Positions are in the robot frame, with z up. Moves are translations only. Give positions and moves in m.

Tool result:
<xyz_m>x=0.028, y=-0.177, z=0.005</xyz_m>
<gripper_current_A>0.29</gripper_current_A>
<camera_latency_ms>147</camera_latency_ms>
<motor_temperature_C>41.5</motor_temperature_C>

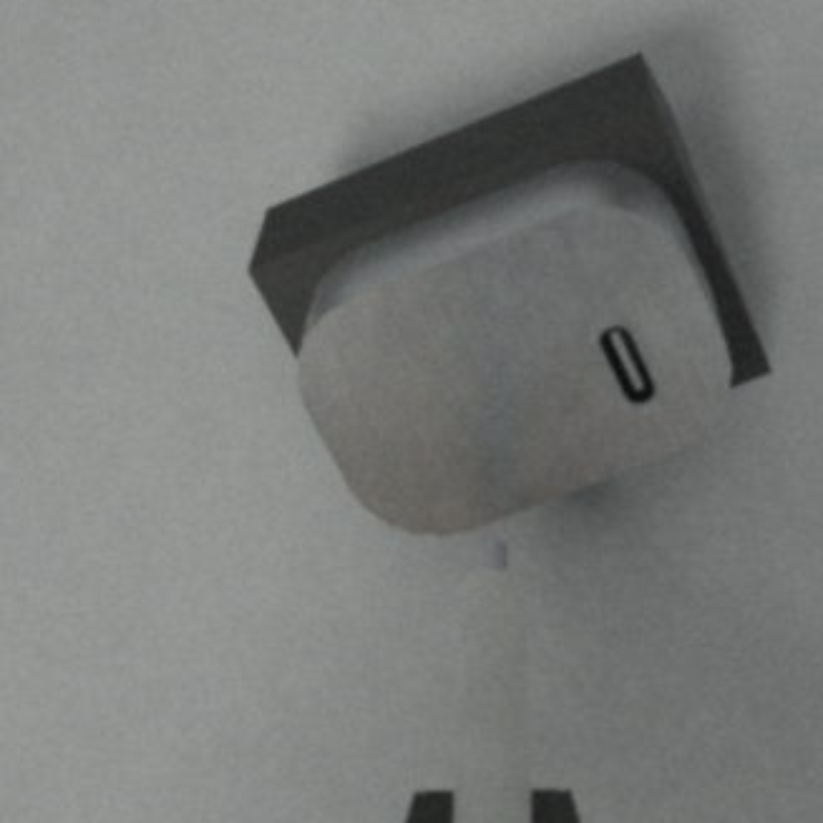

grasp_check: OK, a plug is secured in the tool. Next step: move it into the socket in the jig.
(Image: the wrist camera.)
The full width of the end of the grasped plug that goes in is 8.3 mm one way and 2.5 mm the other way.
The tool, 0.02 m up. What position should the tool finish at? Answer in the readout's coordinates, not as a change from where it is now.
x=0.028, y=-0.177, z=0.025
